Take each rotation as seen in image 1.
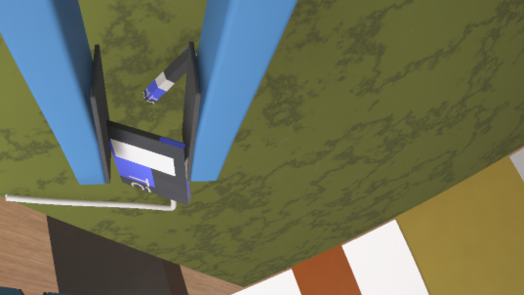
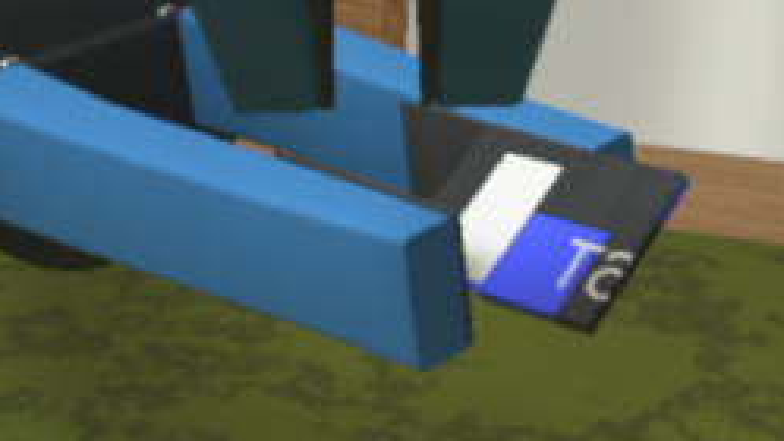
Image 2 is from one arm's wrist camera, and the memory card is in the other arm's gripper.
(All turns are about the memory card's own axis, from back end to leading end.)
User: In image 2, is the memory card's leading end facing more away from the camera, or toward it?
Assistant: Toward

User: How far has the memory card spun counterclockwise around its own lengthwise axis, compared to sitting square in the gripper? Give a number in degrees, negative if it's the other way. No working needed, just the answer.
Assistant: -26.6

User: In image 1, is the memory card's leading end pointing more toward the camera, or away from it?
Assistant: Away

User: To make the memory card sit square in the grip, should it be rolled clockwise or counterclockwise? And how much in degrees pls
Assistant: Counterclockwise, 26.6°
